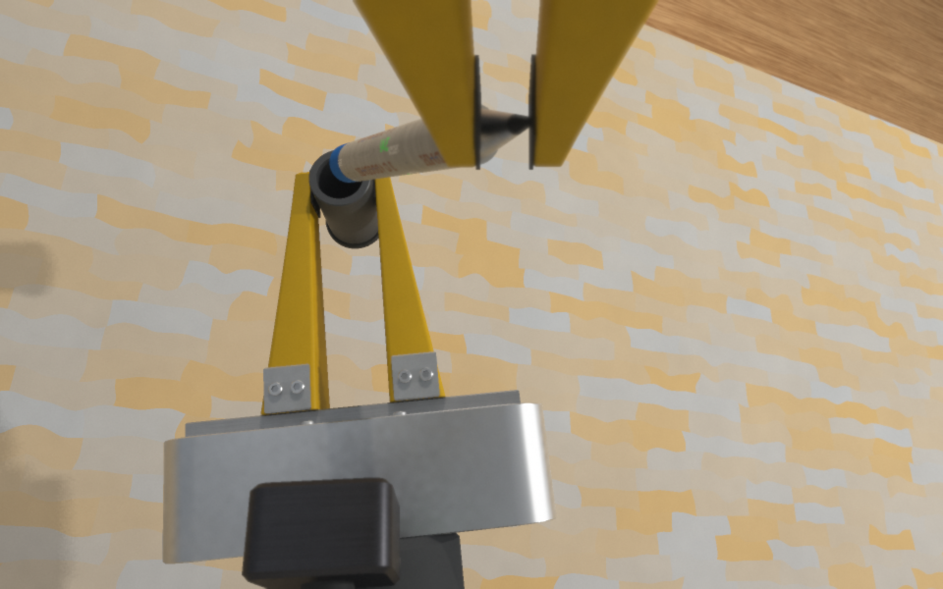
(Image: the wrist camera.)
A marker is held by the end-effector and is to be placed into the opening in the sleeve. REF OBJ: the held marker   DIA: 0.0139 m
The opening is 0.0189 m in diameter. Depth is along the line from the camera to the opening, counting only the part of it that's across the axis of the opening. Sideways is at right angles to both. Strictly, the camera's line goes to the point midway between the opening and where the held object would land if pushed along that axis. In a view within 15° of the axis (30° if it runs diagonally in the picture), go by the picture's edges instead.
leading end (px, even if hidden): (347, 163)
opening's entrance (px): (339, 177)
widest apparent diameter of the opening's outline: 47 px
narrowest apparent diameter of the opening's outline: 42 px
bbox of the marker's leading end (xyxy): [331, 147, 362, 179]
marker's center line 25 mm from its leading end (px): (367, 158)
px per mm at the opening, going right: 2.5
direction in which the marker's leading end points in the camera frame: [-0.44, -0.12, 0.89]
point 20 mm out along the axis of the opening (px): (331, 154)
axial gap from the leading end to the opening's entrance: 24 mm

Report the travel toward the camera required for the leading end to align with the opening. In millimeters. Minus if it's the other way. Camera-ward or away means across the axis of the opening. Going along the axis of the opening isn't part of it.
-8

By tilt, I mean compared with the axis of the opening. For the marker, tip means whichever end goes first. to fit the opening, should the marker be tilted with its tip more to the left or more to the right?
right

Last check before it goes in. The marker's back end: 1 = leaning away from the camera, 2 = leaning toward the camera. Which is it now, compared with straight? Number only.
2

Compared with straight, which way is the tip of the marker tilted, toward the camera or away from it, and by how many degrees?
Away from the camera, 29°
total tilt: 32°
